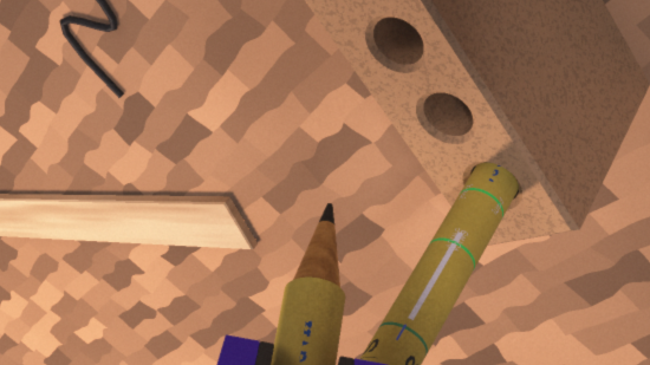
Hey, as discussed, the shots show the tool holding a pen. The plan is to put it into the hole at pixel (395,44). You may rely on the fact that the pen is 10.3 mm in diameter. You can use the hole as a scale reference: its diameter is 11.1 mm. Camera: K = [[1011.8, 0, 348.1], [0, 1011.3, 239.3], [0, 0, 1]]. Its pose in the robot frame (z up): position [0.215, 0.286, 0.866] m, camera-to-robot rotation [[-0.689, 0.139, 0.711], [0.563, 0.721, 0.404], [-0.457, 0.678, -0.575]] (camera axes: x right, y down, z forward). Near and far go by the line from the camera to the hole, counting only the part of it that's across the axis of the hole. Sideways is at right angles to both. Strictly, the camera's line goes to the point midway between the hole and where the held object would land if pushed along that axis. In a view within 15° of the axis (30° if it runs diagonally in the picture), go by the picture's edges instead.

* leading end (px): (329, 204)
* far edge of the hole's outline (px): (384, 61)
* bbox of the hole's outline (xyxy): [370, 20, 421, 68]
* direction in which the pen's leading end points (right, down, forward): [0.12, -0.81, 0.57]
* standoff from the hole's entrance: 39.4 mm
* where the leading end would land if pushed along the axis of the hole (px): (422, 74)
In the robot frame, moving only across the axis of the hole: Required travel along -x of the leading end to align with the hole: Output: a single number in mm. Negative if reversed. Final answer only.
-1.4
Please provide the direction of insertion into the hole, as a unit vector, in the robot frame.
[0.00, 0.00, -1.00]
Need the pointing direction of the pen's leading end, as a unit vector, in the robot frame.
[0.21, -0.29, -0.93]
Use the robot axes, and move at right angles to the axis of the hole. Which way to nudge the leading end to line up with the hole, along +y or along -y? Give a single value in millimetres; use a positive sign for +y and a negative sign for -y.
-7.9
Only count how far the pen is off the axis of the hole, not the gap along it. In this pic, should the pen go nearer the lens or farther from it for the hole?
Nearer
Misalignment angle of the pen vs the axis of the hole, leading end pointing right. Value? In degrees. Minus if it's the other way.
-21
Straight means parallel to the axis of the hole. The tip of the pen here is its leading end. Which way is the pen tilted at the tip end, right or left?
Left
